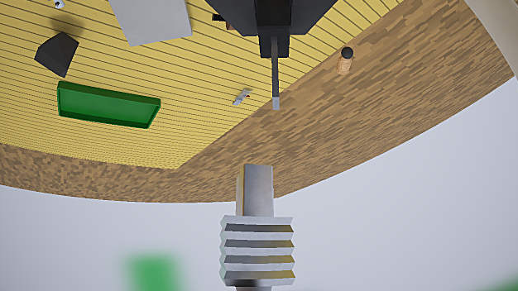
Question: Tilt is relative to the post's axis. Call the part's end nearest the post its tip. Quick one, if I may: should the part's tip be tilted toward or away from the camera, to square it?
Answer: Toward
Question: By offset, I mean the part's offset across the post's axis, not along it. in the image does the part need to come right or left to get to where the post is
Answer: right
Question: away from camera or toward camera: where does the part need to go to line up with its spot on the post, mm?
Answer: away from camera, 4.5 mm
